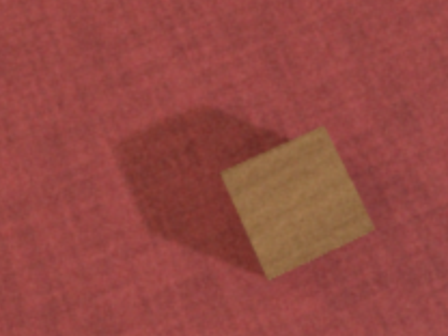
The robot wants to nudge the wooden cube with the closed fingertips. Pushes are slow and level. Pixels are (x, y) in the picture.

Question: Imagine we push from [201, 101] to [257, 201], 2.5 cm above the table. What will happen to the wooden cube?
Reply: It slides, and turns counterclockwise by about 25° (seen from above).
